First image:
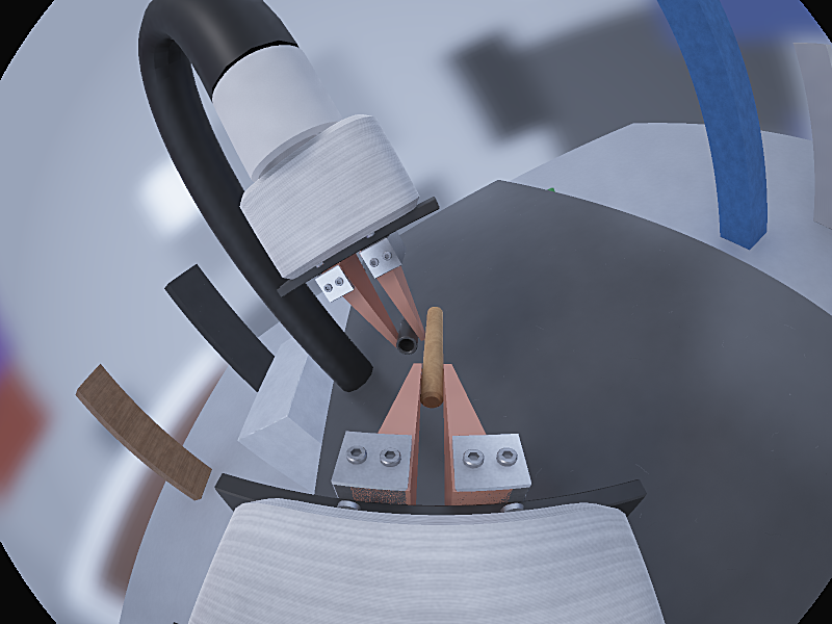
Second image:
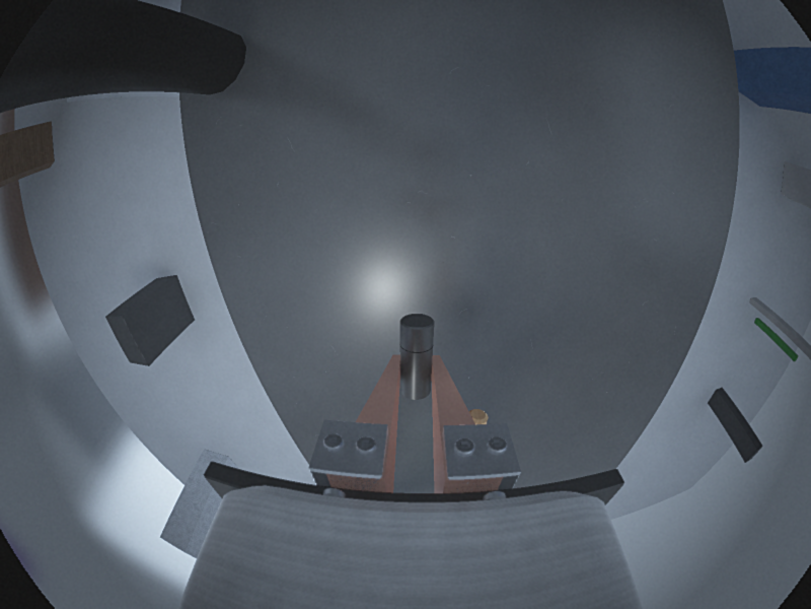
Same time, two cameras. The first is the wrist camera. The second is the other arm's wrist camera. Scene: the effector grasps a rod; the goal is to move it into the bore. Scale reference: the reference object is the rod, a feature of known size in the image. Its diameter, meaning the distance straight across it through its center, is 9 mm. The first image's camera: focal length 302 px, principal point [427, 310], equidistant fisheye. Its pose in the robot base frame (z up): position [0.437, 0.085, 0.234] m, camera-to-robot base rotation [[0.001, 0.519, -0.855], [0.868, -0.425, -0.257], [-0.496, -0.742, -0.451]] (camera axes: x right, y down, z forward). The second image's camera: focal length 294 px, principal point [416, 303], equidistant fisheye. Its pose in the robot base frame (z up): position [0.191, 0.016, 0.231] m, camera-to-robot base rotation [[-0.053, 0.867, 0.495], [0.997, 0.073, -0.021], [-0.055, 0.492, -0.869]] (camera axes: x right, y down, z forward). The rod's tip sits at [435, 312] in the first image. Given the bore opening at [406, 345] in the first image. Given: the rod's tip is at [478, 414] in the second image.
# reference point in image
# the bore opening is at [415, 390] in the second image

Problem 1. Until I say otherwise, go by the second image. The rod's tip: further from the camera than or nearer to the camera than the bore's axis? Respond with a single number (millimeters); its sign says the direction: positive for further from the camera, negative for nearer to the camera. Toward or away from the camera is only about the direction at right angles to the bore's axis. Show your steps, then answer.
The second image: tip at [478, 414], bore at [415, 390]
The first image: tip at [435, 312], bore at [406, 345]
Let g be the gap along the axis, d the offset away from the second image's camera, and s the offset to the right in the second image
s ≈ 28.2 mm
In the second image it looks 10.2 mm out along the axis: 0.77 g - 0.64 d + 0.09 s = 10.2
In the first image it looks -21.7 mm out along the axis: 0.52 g + 0.61 d - 0.6 s = -21.7
Solving: g = 2.0 mm, d = -9.6 mm
Final answer: -9.6
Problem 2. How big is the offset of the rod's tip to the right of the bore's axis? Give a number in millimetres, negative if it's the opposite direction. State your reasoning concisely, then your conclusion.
Tip at [478, 414], bore at [415, 390]
Gap along the axis ≈ 2.1 mm
Pushed straight in, it lands at [478, 410]
Its miss has a component of 65.3 px to the right
Scale that way ≈ 2.32 px/mm
Offset = 65.3 / 2.32 = 28.1 mm
Final answer: 28.1
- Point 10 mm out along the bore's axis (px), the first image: [405, 354]
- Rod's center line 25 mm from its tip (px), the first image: [434, 335]
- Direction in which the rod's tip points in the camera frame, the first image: [0.04, -0.46, 0.88]
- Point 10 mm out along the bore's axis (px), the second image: [415, 406]
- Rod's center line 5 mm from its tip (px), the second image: [476, 422]
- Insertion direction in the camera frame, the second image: [0.02, -0.92, -0.39]
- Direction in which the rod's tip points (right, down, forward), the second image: [0.06, -0.90, -0.43]
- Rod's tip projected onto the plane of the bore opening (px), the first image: [435, 310]
